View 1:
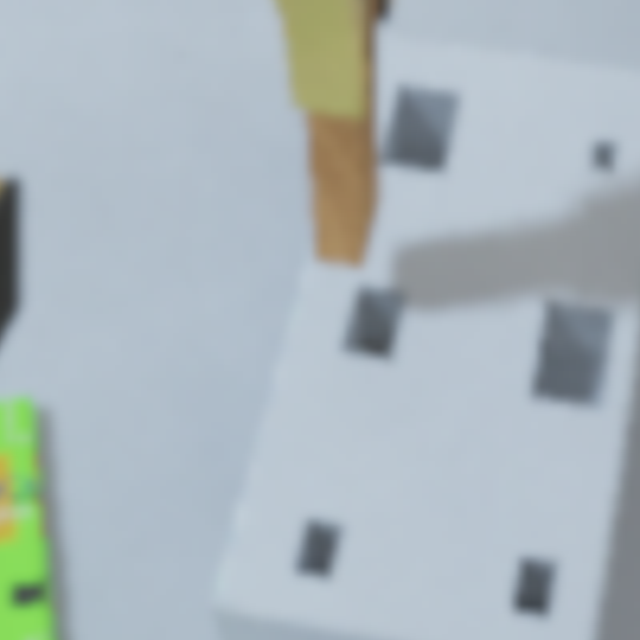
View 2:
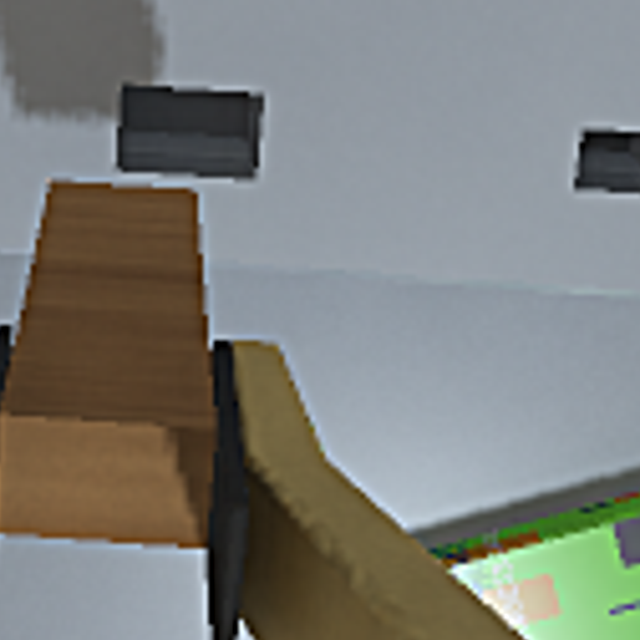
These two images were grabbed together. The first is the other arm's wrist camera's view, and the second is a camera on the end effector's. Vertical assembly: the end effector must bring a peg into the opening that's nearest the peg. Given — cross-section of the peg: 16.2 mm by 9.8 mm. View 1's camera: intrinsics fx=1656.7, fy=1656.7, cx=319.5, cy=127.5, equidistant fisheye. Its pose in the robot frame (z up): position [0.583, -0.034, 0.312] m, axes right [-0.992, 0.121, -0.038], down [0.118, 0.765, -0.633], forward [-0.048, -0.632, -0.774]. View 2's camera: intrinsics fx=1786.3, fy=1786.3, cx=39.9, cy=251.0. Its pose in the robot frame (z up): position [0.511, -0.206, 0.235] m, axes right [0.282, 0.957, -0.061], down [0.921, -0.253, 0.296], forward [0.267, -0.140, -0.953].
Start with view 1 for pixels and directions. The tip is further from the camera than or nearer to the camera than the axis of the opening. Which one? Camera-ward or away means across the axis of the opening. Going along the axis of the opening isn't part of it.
Further
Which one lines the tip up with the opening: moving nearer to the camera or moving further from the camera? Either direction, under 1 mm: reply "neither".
Nearer
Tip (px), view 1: (347, 233)
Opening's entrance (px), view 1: (374, 321)
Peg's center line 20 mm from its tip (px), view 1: (345, 171)
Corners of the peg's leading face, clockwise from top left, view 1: (332, 197), (379, 204), (363, 269), (314, 262)
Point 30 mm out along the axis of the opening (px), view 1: (372, 237)
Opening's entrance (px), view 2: (189, 132)
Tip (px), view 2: (120, 227)
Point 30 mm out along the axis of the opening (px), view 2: (194, 199)
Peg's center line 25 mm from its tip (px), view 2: (115, 299)
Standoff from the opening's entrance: 0.0193 m
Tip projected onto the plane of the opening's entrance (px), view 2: (123, 182)
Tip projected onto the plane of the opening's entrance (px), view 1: (350, 286)
